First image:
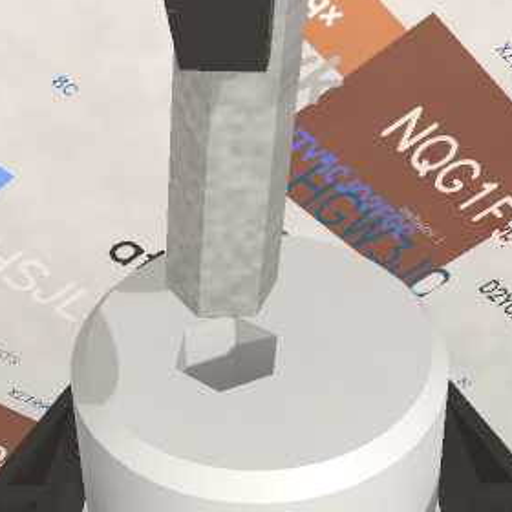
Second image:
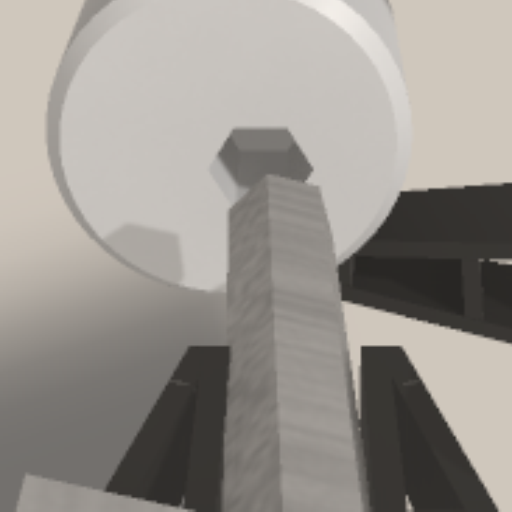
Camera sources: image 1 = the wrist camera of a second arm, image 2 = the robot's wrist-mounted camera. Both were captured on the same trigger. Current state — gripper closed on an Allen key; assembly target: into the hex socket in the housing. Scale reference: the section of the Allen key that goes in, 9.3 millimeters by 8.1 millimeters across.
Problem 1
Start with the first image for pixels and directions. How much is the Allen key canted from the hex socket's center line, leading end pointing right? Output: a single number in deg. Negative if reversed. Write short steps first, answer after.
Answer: Leading end at [221, 287]
10 mm back along its center line: [228, 187]
If it were straight, that would be at [217, 183]
The difference has a component of 11.2 px right
At about 12.84 px/mm, that's 11.2 / 12.84 = 0.9 mm
Its rear end leans asin(0.9 / 10) = 5° that way, so its leading end points left
Final answer: -5
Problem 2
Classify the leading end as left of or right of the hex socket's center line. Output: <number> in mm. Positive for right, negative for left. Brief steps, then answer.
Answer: Leading end at [221, 287], hex socket at [227, 351]
Gap along the axis ≈ 8.3 mm
Pushed straight in, it lands at [224, 366]
Its miss has a component of 3.6 px left
Scale that way ≈ 11.41 px/mm
Offset = 3.6 / 11.41 = 0.3 mm
Final answer: -0.3
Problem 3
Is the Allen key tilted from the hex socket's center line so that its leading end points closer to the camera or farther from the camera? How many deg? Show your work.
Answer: If it were straight, the Allen key would be seen about 53° from end-on
It's seen about 50° from end-on
Its rear end leans 53 - 50 = 3° closer to the camera, so its leading end points farther from the camera
Final answer: Farther, 3°
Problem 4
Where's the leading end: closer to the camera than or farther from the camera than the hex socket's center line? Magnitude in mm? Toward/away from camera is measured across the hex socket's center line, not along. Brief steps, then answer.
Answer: The first image: leading end at [221, 287], hex socket at [227, 351]
The second image: leading end at [280, 219], hex socket at [260, 169]
Let g be the gap along the axis, d the offset away from the first image's camera, and s the offset to the right in the first image
s ≈ -0.3 mm
In the first image it looks 5.0 mm out along the axis: 0.75 g + 0.66 d = 5.0
In the second image it looks 1.9 mm across the axis (right is positive): -0.98 d - 0.21 s = 1.9
Solving: g = 8.3 mm, d = -1.9 mm
Final answer: Closer, 1.9 mm
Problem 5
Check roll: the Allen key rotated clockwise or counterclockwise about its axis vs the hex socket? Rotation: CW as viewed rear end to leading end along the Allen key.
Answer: Clockwise
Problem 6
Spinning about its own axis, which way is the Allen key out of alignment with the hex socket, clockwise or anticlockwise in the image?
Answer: It's out clockwise.
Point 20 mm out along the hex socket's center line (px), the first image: [220, 152]
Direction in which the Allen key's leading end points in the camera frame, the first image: [-0.08, 0.90, 0.44]
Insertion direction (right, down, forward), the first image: [0.02, 0.92, 0.39]
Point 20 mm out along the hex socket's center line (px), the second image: [254, 302]
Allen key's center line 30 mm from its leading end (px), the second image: [294, 438]
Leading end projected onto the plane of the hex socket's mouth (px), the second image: [281, 169]
